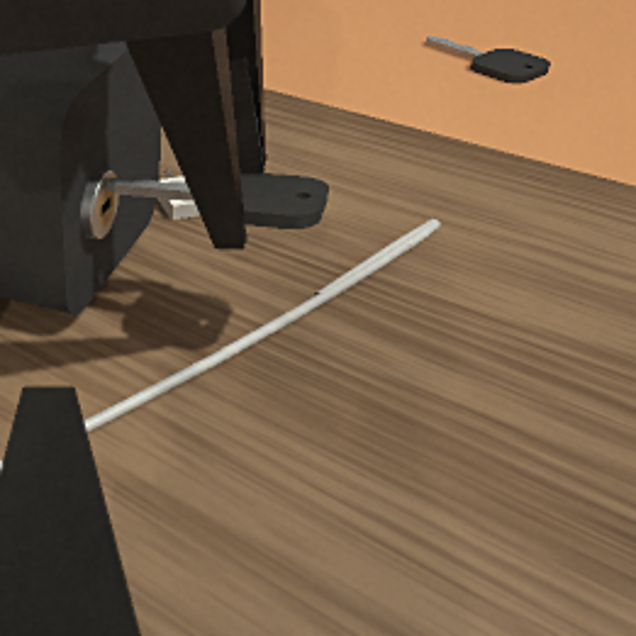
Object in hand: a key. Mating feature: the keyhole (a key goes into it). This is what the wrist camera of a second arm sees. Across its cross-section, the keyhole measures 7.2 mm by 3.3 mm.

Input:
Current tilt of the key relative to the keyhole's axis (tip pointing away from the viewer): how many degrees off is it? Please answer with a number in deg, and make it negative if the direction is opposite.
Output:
-2
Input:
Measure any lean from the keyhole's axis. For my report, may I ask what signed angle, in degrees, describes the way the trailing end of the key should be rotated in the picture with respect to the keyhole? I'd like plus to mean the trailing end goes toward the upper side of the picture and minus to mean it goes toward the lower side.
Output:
-5°
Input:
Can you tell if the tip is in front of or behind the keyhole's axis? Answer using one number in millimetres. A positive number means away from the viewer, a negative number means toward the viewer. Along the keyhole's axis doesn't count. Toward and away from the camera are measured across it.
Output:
-2.7
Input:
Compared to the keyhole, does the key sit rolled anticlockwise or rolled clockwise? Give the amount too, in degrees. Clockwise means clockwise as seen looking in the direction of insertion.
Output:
Unclear from this view: somewhere between 25 deg clockwise and 22 deg anticlockwise. I'd look again from closer, or from another side.
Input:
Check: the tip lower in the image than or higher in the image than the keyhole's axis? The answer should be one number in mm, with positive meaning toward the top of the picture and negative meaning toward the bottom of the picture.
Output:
+6.0
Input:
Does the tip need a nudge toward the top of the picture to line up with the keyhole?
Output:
No
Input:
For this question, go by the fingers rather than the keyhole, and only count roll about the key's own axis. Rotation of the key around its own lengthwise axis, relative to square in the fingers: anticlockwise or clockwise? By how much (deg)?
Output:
Unclear from this view: probably between 48 deg clockwise and 1 deg clockwise. I'd look again from closer, or from another side.
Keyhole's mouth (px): (106, 205)
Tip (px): (107, 183)
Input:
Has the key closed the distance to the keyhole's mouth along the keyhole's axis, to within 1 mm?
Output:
Yes
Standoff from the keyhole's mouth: 0.2 mm
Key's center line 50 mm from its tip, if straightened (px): (285, 217)
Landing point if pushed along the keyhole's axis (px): (107, 183)
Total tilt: 5 deg
